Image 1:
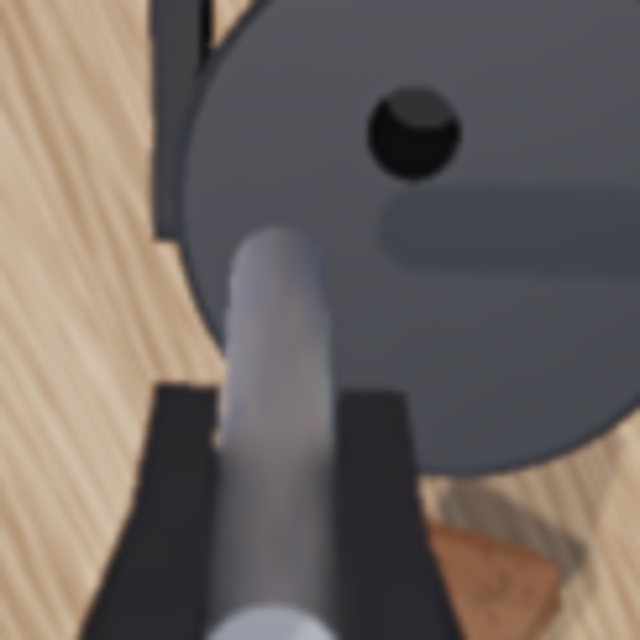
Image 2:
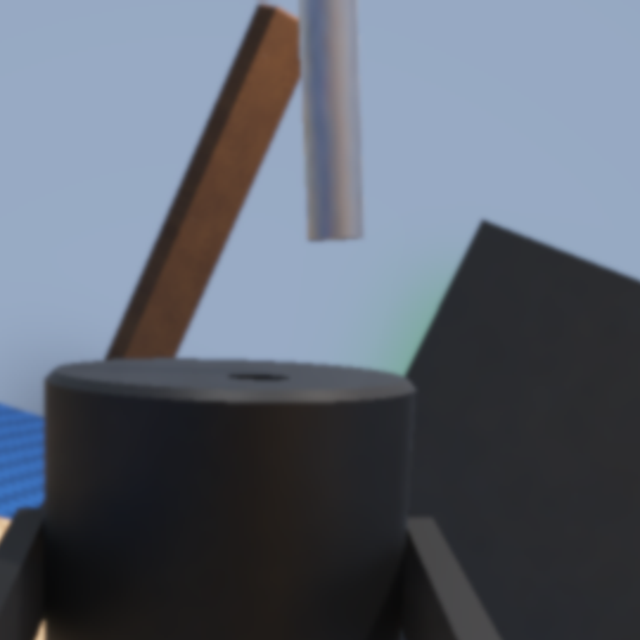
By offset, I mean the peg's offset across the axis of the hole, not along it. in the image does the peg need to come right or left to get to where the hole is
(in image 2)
left

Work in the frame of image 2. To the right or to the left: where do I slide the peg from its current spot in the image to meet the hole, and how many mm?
To the left, 7.7 mm

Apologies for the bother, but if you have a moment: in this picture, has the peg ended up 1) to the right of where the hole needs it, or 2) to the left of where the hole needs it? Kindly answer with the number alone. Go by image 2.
1

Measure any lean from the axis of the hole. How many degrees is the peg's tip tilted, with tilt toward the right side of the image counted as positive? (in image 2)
5°

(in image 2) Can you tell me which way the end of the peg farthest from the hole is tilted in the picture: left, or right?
Left

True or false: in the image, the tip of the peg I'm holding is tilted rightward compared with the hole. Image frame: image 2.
True

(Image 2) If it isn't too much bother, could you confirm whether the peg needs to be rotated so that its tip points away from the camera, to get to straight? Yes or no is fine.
Yes

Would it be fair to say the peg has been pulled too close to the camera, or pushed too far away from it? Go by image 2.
pushed
